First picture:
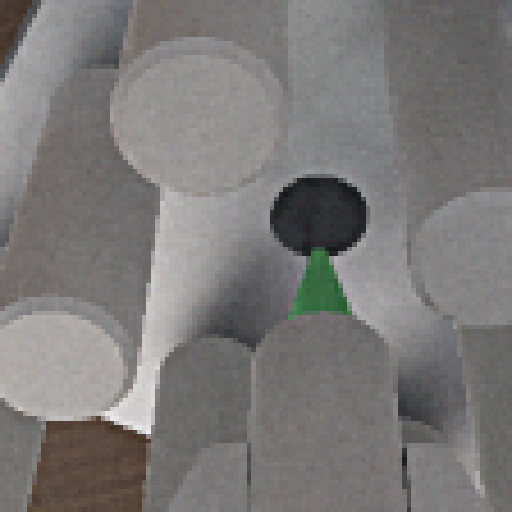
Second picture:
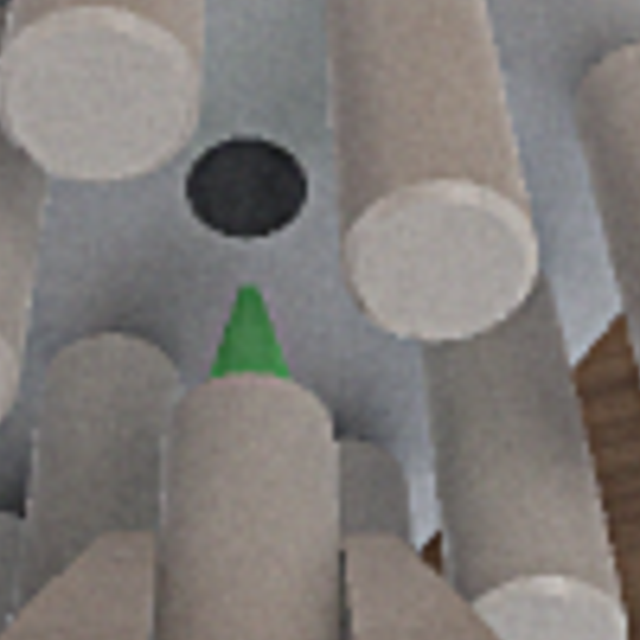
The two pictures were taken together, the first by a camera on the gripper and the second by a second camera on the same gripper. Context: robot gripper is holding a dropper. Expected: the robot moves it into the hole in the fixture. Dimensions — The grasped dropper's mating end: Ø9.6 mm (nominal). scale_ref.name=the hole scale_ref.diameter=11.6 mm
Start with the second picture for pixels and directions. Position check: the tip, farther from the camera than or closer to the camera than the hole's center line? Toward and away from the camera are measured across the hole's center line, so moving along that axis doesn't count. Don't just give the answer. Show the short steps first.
The second picture: tip at (249,291), hole at (246,188)
The first picture: tip at (318,255), hole at (319,217)
Let g be the gap along the axis, d the offset away from the second picture's camera, and s the offset to the right in the second picture
s ≈ 0.2 mm
In the second picture it looks 9.3 mm out along the axis: 0.56 g + 0.83 d = 9.3
In the first picture it looks 4.1 mm out along the axis: 0.54 g - 0.84 d - 0.02 s = 4.1
Solving: g = 12.2 mm, d = 3.0 mm
=> Farther
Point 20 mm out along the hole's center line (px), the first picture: (322,318)
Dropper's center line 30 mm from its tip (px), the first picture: (324,437)
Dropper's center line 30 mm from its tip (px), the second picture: (249,525)
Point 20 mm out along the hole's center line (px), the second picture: (246,318)
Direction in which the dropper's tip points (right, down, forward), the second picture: [0.00, -0.51, 0.86]
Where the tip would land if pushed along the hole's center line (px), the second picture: (249,214)
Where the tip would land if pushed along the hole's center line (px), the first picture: (317,196)
